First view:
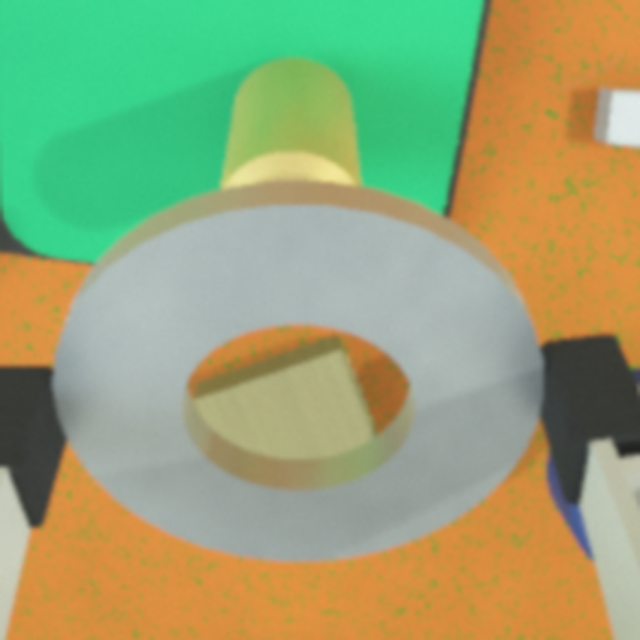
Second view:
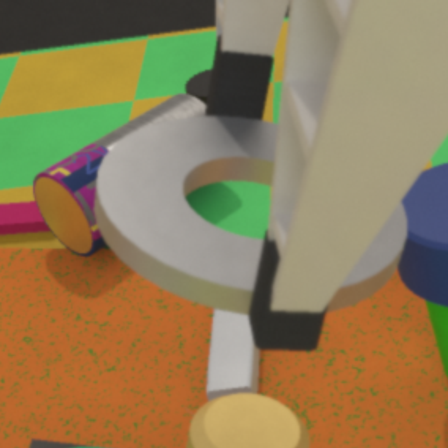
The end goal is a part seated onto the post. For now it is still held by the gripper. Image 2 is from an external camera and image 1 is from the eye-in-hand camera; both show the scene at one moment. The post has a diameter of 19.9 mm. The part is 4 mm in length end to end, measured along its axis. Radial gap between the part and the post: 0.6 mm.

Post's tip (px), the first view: (290, 224)
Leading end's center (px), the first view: (298, 383)
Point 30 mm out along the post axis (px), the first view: (287, 370)
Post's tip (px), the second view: (252, 426)
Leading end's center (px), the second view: (251, 220)
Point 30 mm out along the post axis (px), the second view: (284, 281)
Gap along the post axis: 39.4 mm
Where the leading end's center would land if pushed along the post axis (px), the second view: (212, 419)
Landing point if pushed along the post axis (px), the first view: (299, 181)
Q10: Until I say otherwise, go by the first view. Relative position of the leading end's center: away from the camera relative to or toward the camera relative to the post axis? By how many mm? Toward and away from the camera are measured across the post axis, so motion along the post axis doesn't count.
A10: Toward, 6.5 mm
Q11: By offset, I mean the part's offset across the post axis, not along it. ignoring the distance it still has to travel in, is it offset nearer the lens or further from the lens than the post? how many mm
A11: nearer the lens, 6.5 mm
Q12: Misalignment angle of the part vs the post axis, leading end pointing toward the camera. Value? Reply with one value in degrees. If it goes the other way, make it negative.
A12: 0.0
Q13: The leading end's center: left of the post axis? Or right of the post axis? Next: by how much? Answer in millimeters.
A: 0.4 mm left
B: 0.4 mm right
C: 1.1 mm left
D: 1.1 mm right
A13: D
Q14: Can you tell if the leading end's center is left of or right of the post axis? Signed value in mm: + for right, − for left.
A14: 1.1
